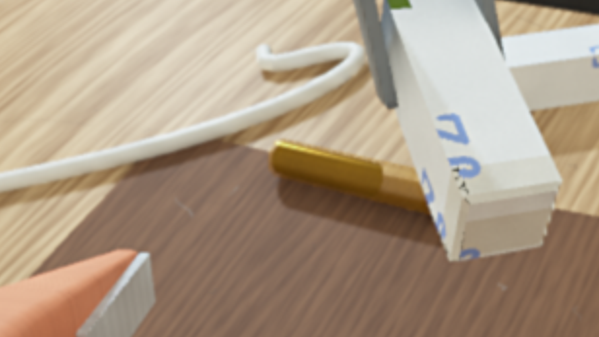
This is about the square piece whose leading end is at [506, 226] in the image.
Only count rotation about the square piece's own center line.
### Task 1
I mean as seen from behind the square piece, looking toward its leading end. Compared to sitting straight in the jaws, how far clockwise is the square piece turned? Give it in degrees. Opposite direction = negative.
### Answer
-10
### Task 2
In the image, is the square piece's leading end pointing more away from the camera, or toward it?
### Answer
Toward
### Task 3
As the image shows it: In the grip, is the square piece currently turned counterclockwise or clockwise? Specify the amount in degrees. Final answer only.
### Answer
10° clockwise
